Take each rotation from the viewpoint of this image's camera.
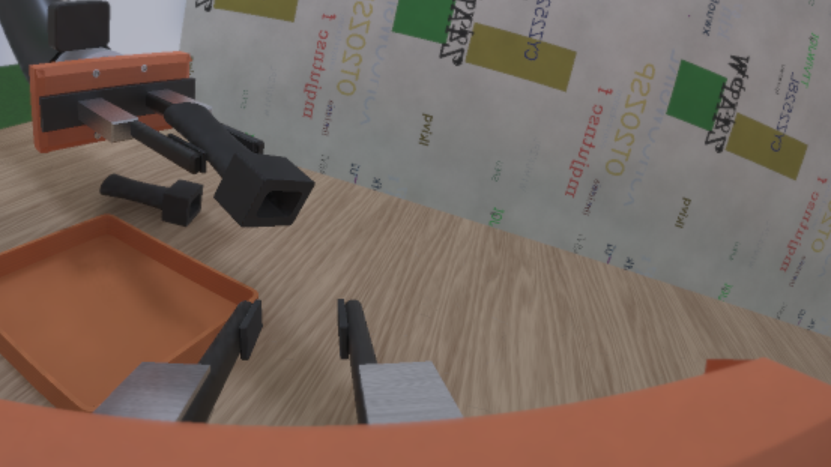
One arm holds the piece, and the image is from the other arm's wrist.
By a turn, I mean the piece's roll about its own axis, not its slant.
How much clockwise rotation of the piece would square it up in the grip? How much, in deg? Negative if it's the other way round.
-17
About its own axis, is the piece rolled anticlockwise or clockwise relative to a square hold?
Clockwise
